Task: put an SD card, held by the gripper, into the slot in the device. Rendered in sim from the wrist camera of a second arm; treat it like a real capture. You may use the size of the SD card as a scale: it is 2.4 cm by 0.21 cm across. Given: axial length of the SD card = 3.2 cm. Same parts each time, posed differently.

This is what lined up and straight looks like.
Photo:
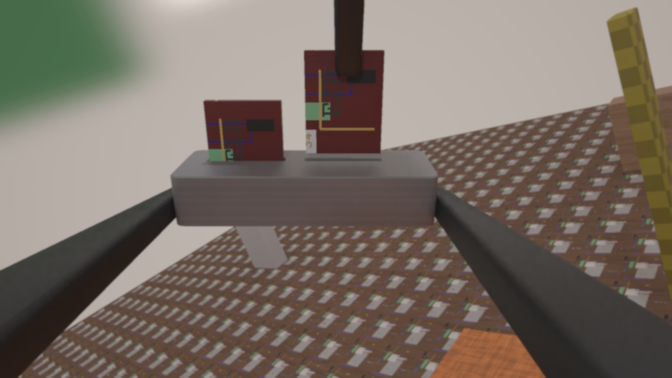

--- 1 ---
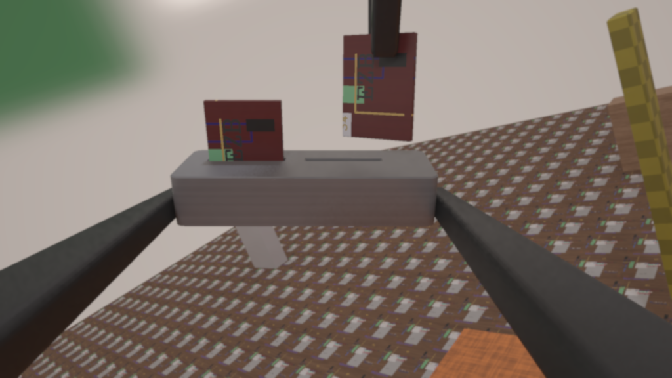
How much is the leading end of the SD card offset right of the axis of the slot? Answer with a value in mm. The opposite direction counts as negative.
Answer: 10.5
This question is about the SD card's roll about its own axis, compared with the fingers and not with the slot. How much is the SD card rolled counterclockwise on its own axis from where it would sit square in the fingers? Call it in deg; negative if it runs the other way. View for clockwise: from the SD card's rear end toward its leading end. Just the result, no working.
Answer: -31

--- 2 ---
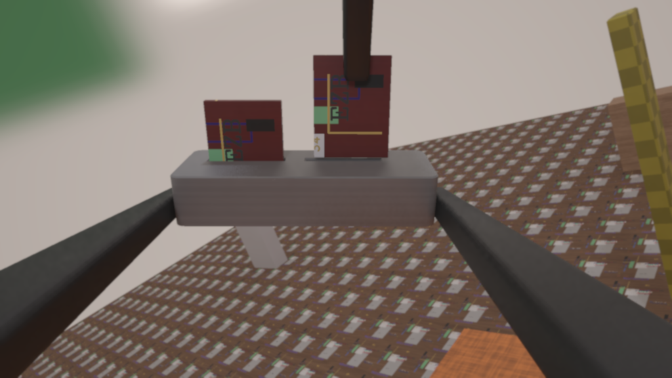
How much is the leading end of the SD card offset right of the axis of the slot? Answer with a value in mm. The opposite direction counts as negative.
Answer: 2.5
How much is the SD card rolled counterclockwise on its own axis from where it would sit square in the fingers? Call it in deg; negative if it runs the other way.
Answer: 0
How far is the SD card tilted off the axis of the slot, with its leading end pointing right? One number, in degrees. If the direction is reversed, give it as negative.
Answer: 0

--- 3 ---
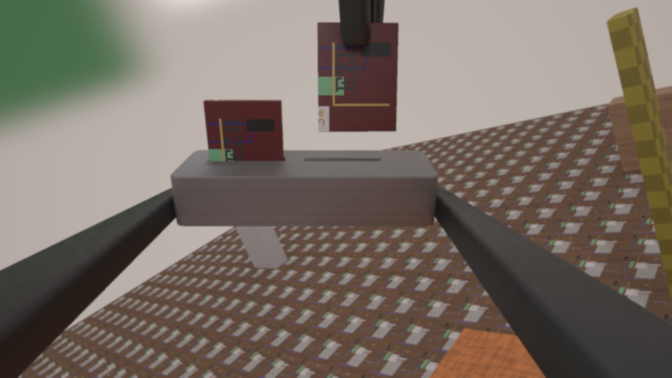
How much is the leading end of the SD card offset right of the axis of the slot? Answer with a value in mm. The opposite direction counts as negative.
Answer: 4.3
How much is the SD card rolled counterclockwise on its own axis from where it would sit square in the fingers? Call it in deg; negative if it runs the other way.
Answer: 26
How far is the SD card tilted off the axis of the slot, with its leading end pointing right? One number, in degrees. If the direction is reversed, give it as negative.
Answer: 1

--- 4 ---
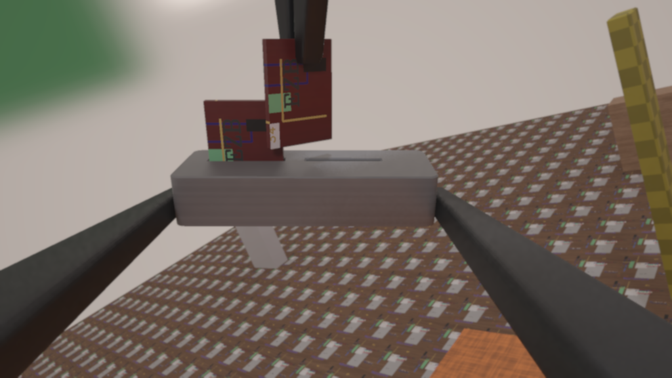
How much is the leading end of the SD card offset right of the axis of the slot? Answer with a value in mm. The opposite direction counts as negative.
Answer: -13.6
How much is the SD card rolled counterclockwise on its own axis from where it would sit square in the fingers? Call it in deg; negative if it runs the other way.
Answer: 0
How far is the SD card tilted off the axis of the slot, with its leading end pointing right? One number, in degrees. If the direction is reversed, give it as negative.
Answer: 0

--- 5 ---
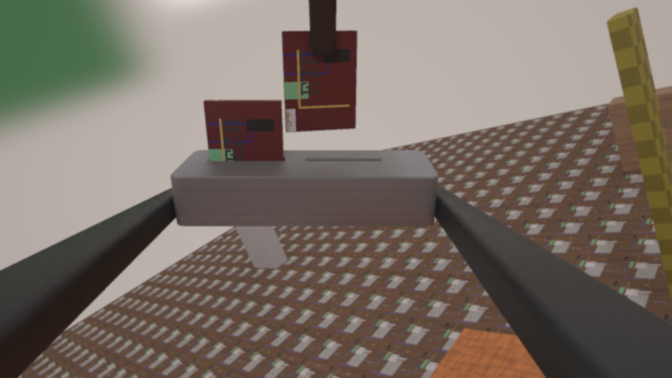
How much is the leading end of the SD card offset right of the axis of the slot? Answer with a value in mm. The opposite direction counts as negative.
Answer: -7.4
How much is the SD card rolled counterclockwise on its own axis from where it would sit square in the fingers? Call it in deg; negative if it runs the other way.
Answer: 13
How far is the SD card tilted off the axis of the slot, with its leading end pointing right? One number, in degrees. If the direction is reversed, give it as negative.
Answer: 0
